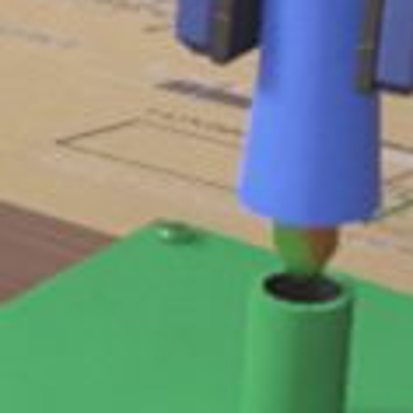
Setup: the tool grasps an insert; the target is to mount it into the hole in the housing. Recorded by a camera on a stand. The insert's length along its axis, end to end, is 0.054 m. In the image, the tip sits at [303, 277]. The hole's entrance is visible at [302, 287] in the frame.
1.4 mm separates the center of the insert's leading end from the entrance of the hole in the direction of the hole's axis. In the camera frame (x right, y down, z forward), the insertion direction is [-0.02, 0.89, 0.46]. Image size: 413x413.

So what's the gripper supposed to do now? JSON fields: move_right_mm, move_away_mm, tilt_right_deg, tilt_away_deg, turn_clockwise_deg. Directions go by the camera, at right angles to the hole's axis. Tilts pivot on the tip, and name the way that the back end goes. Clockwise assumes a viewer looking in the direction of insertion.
{"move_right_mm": 0.0, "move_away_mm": 0.3, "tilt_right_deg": 0, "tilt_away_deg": 0, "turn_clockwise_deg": 0}
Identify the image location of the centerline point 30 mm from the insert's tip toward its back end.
[324, 15]
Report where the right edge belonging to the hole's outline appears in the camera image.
[342, 290]
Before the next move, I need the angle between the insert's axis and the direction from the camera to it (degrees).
65°
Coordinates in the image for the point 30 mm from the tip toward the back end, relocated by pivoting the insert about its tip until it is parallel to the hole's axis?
[324, 15]
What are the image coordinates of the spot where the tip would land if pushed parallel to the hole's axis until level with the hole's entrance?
[302, 288]
